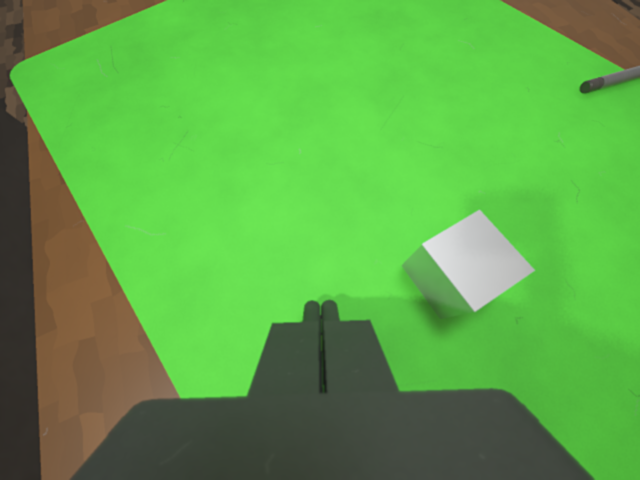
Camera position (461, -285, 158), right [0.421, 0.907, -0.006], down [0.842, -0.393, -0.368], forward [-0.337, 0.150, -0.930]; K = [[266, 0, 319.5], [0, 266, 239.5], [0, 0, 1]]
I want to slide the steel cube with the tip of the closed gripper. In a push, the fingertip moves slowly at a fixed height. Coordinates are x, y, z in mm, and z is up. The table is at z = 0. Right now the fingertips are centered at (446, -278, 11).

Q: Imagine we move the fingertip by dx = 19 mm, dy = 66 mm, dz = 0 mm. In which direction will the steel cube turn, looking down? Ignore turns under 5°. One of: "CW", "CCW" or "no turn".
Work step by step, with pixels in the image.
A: The push goes from (320, 313) to (443, 293).
In the image, it goes mostly right.
The center of mass is at (458, 267). Projected to the push's height, it's at (452, 271).
The push's line passes below the center of mass.
Pushing right, below the center of mass, turns it counterclockwise.
Answer: CCW
